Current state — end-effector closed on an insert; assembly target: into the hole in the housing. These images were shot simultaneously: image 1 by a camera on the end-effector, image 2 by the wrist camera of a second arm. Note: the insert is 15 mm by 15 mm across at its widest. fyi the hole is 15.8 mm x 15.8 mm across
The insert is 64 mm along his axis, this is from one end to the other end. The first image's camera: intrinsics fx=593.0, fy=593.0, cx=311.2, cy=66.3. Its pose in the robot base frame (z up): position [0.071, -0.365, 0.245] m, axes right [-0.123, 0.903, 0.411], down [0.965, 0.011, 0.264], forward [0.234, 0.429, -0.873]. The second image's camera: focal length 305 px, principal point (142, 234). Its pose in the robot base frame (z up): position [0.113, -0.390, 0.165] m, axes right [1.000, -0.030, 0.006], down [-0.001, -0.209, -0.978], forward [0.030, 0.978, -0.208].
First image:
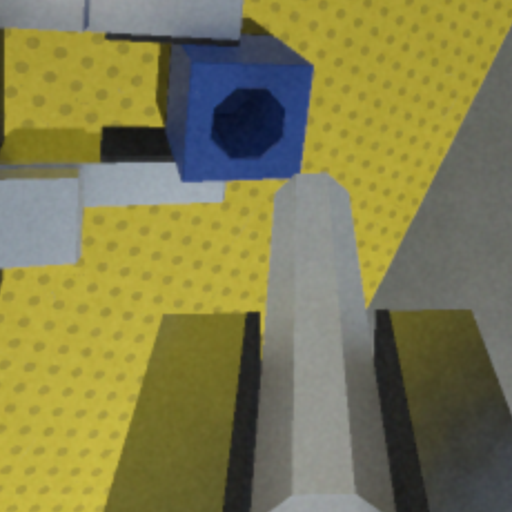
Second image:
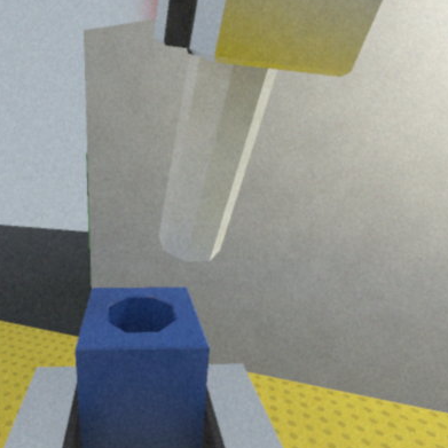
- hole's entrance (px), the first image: (249, 123)
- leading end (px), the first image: (311, 205)
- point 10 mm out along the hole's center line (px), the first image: (261, 141)
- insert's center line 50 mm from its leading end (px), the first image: (319, 423)
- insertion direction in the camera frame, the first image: [-0.34, -0.26, 0.91]
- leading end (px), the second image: (188, 242)
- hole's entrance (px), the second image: (141, 311)
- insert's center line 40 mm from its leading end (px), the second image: (230, 72)
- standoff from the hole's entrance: 13.6 mm
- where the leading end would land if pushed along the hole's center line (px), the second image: (186, 289)
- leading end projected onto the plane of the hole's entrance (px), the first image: (291, 177)
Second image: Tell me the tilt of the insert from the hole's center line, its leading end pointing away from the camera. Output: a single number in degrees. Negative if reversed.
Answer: 17
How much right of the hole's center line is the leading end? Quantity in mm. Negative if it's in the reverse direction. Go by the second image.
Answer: 11.4
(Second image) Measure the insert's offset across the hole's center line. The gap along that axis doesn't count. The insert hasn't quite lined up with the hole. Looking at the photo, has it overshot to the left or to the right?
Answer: It has overshot to the right.
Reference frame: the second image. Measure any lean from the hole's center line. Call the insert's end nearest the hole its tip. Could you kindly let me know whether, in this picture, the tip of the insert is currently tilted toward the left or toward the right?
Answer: The tip is tilted toward the left.
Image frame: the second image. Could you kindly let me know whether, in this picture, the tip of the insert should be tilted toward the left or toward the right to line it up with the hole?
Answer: The tip should be tilted toward the right.
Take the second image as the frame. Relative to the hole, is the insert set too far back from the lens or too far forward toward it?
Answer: Too far back from the lens, 12.5 mm.
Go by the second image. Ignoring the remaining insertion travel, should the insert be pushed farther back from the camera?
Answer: No.
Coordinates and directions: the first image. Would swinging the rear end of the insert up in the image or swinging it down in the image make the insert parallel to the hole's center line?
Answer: up
